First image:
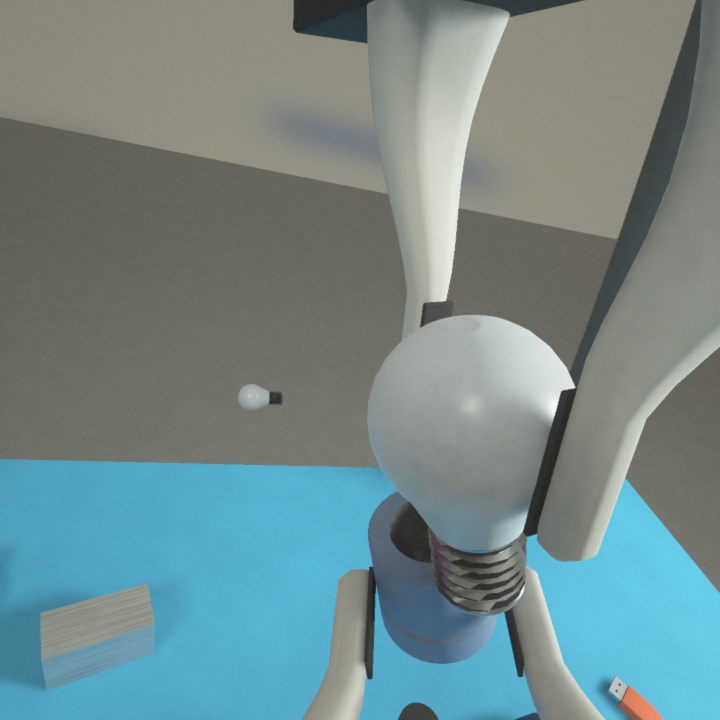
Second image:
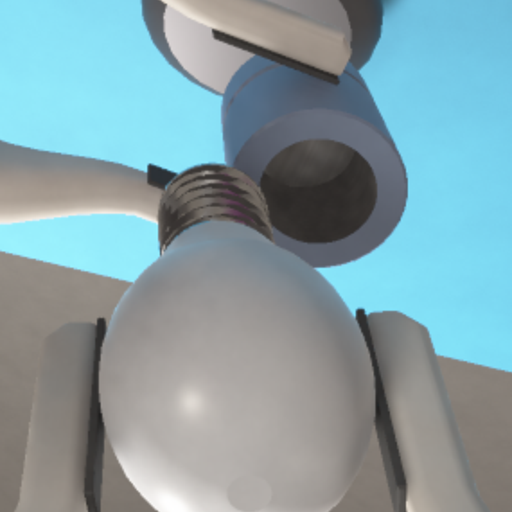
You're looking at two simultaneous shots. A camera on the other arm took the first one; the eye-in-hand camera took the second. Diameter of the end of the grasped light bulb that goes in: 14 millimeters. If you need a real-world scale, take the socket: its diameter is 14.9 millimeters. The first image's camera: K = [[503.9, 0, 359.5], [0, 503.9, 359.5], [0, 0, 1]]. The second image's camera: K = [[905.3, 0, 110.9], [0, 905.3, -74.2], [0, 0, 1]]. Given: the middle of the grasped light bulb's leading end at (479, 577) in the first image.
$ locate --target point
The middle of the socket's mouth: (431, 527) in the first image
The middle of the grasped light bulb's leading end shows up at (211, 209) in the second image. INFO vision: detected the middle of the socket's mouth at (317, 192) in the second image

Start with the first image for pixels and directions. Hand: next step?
Move the grasped light bulb 7.3 mm to the left and 11.5 mm away from the viewer. Then slide it straight in.
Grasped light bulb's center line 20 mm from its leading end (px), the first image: (473, 477)
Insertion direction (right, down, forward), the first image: [0.13, 0.86, 0.50]
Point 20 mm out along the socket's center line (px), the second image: (345, 291)
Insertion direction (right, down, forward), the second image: [0.07, -0.25, 0.97]
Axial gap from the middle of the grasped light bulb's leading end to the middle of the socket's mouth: 2.0 mm
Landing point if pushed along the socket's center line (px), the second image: (211, 200)
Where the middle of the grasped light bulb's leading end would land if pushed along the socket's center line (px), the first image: (479, 585)
